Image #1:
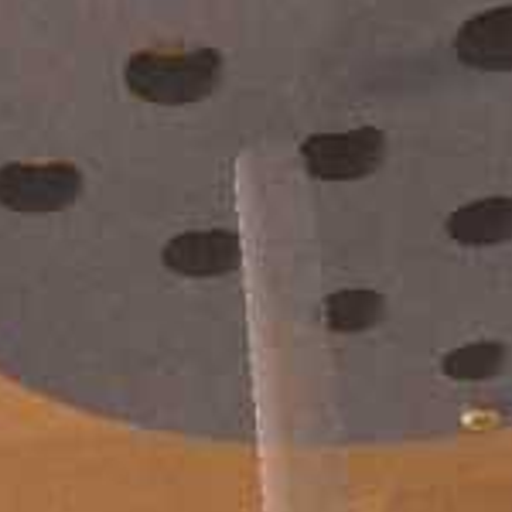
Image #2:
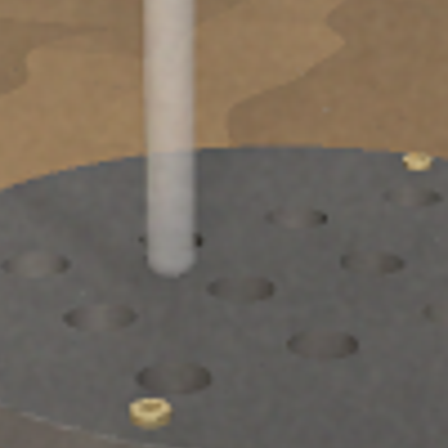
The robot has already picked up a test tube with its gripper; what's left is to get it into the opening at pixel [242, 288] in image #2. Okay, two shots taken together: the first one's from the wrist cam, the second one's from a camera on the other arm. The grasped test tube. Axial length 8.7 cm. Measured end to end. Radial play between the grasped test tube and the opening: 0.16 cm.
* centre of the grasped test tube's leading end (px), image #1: (268, 144)
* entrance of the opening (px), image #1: (344, 153)
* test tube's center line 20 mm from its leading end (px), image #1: (284, 296)
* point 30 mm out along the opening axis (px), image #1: (376, 380)
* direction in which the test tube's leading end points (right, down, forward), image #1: [-0.12, -0.73, 0.67]
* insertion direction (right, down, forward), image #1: [-0.11, -0.74, 0.66]
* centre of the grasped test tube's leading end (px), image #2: (170, 276)
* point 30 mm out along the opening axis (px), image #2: (245, 116)
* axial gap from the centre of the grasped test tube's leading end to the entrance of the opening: 4.5 mm
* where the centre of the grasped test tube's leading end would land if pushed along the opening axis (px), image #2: (170, 302)
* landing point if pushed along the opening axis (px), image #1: (265, 112)

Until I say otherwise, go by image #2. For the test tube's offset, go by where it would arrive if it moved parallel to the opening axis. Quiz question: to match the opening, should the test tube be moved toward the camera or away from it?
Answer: Away from it

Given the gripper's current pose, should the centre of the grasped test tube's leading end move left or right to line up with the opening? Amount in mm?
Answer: right, 11.7 mm

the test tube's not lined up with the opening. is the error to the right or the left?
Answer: to the left

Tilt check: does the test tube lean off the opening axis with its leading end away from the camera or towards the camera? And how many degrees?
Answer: towards, 1°

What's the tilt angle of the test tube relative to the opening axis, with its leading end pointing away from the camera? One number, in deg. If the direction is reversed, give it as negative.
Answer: -1
